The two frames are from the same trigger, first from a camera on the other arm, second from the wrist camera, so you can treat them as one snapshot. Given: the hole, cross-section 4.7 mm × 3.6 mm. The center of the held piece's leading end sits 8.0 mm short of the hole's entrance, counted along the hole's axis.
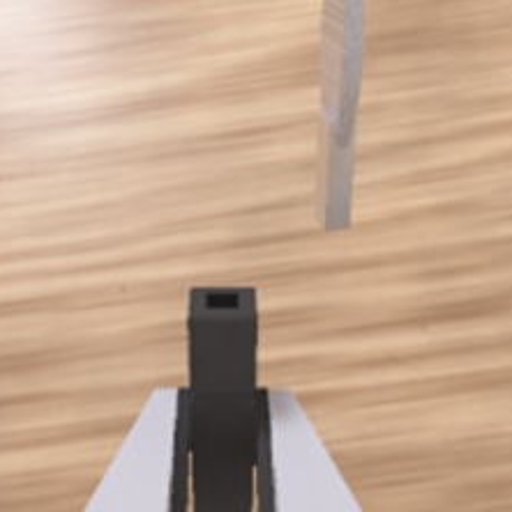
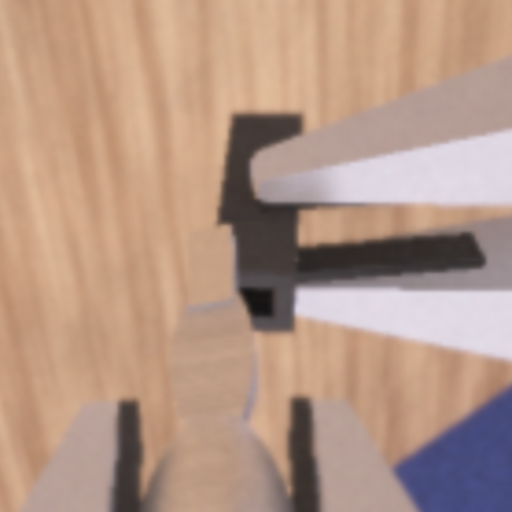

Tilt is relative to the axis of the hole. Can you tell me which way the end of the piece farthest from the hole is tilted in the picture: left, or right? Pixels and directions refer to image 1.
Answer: Left
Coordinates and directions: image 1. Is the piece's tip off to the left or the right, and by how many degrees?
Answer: The right, 2°
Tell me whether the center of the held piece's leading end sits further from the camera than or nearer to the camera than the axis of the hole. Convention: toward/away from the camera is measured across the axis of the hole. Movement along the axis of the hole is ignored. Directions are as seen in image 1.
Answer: further
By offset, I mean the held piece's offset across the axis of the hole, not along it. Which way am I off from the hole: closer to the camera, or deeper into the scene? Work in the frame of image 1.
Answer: Deeper into the scene.
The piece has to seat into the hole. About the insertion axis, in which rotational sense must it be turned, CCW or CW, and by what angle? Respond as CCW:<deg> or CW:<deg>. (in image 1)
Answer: CW:11
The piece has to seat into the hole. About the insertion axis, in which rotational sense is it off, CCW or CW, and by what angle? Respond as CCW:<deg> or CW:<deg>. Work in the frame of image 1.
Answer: CCW:11
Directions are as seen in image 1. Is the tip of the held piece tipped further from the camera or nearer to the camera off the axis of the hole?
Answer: further
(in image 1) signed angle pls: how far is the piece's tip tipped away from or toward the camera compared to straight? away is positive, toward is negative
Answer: +5°
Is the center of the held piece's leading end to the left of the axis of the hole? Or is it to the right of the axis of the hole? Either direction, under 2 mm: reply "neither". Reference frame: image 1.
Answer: right
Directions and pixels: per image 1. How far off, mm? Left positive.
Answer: -12.4 mm
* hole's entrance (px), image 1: (222, 300)
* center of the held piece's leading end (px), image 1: (331, 223)
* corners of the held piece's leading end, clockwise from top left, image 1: (314, 218), (338, 215), (349, 229), (324, 232)
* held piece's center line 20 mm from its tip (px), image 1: (341, 32)
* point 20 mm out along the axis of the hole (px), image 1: (222, 120)
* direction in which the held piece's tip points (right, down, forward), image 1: [0.04, 0.77, 0.63]
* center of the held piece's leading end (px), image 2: (212, 240)
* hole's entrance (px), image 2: (252, 303)
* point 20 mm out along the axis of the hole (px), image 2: (241, 422)
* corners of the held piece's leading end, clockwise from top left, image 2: (188, 230), (230, 223), (236, 249), (194, 256)
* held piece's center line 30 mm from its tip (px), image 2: (215, 453)
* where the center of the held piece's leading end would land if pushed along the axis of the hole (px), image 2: (218, 197)
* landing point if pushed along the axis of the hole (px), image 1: (326, 288)
